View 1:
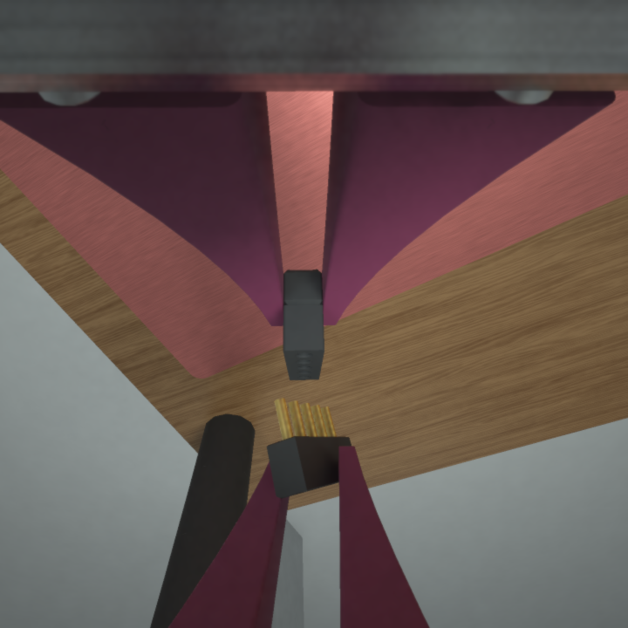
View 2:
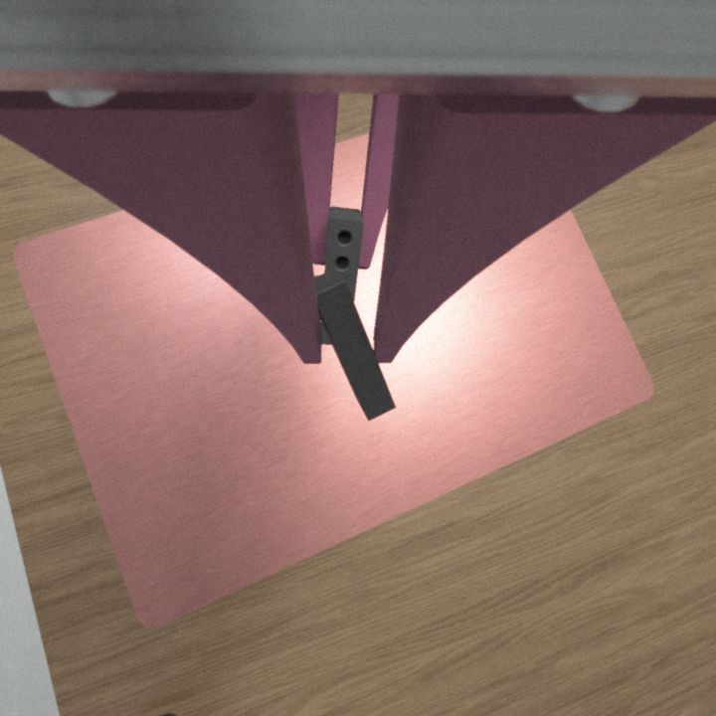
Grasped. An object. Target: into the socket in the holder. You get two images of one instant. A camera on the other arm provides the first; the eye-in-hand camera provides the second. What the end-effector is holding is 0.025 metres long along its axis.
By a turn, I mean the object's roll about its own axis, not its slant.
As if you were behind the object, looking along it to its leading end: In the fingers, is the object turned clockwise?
No
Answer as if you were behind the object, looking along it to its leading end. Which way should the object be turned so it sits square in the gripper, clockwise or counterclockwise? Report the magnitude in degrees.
22 deg clockwise
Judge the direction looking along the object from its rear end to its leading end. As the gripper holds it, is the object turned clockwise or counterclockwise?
Counterclockwise
